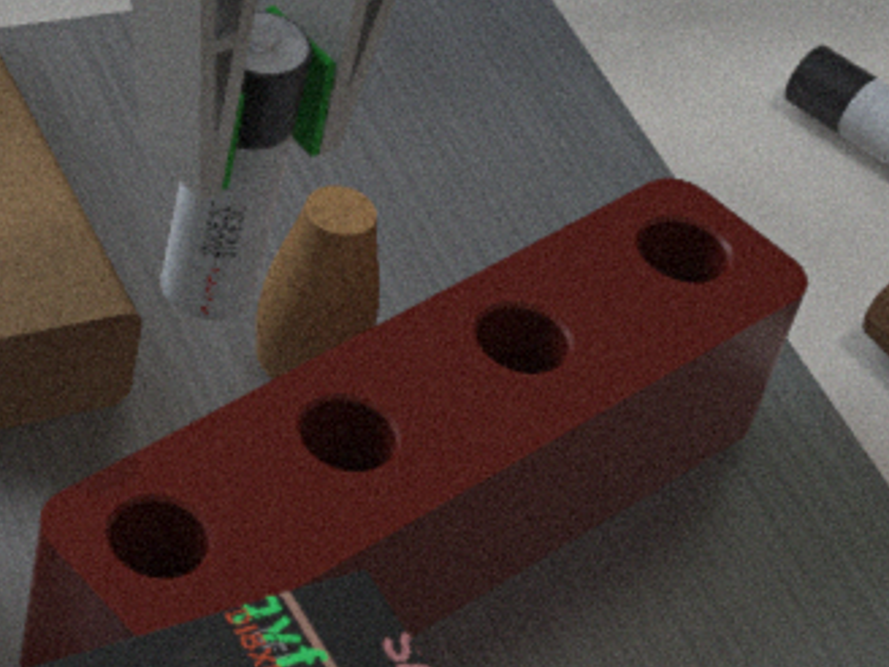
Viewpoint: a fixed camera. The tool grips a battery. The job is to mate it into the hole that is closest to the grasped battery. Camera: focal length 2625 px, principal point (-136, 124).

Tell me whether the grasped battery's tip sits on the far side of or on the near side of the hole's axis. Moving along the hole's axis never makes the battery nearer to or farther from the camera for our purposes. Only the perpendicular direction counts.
far side
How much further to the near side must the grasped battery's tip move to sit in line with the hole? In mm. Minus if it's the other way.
10.6
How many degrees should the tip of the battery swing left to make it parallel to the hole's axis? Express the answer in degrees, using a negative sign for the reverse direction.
-1
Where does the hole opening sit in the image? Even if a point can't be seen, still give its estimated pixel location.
(159, 536)
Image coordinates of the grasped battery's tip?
(207, 287)
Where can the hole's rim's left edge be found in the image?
(110, 525)
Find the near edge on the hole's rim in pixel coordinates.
(152, 574)
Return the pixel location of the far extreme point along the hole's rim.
(166, 499)
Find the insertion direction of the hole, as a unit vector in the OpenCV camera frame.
[-0.05, 0.74, 0.67]
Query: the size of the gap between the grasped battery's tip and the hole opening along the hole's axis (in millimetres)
46.6 mm
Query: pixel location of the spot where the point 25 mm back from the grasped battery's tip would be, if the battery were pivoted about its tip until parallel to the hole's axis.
(230, 166)
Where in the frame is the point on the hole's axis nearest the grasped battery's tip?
(197, 336)
